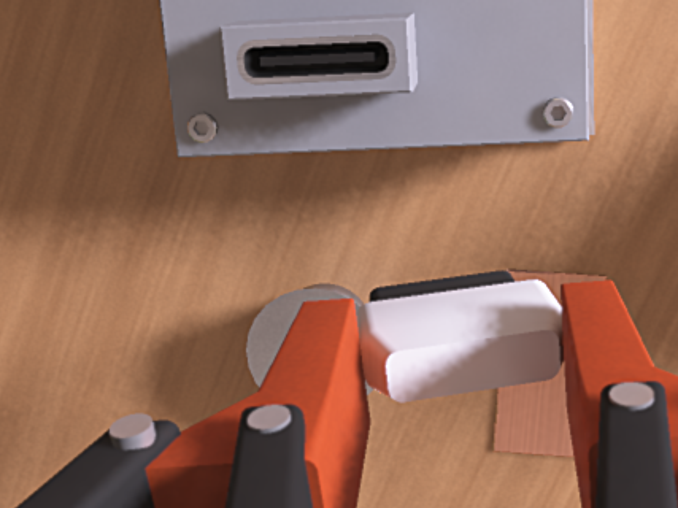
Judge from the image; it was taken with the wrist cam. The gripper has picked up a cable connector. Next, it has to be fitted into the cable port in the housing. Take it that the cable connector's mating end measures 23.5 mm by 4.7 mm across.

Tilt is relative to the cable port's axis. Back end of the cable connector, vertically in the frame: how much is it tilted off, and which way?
2°, down
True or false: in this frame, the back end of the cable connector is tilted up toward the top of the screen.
False
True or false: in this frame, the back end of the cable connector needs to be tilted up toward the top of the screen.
True
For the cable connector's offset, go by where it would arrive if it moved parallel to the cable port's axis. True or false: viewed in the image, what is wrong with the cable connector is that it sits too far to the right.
True
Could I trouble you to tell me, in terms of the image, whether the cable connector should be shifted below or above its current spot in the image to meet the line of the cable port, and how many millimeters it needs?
Above, 36.0 mm
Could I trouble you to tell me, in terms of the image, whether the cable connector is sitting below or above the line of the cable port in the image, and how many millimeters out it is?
Below, 36.0 mm
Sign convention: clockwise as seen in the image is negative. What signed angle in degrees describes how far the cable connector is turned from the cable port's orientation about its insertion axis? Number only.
2
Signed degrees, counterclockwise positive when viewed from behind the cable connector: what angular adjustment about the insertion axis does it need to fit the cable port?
-2
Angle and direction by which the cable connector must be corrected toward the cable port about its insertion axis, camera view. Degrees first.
2° clockwise
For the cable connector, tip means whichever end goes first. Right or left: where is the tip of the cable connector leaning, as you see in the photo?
left
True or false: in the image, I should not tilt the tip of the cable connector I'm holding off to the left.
True
